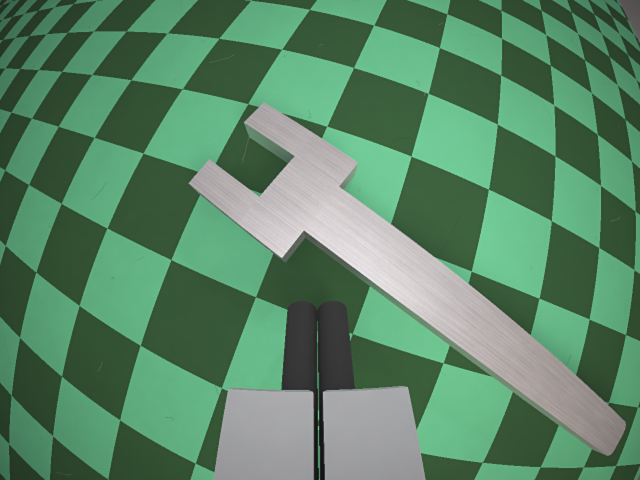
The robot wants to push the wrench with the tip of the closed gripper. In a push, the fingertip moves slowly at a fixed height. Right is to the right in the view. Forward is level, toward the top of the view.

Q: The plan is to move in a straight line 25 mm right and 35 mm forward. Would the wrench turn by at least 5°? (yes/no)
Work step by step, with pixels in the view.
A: The push goes from (317, 313) to (388, 212).
In the view, it goes mostly up.
The center of mass is at (457, 314).
The push's line passes left of the center of mass.
Pushing up, left of the center of mass, turns it clockwise.
Answer: yes
